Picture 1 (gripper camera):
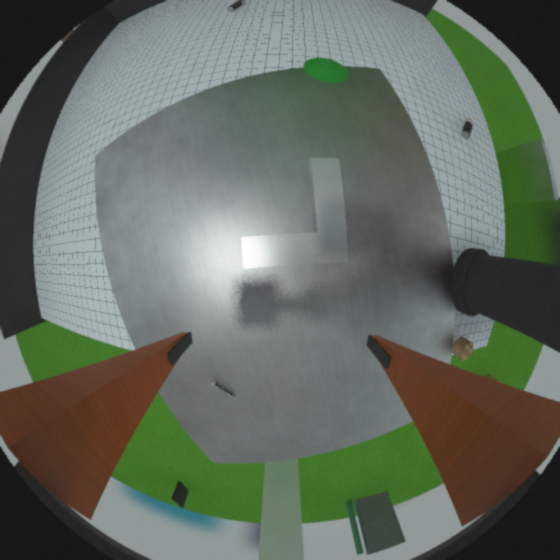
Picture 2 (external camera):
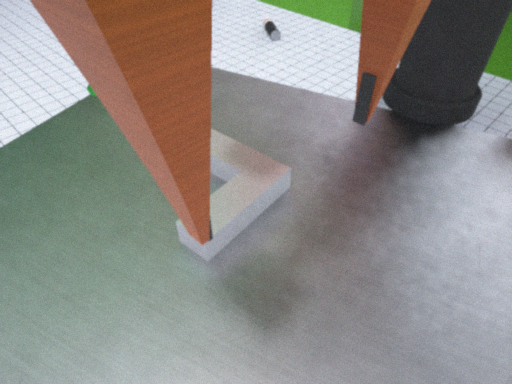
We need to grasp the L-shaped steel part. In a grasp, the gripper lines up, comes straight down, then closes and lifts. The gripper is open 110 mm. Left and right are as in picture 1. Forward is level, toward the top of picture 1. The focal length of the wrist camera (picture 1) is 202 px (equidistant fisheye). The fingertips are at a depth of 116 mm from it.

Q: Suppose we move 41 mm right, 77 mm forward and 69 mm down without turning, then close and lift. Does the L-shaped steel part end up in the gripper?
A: Yes.

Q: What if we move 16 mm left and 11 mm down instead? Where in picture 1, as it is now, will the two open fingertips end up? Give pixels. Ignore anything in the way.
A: [178, 329] and [338, 334]

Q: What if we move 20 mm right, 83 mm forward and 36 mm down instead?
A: [231, 208] and [377, 214]

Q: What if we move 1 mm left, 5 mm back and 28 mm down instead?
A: [207, 327] and [351, 330]
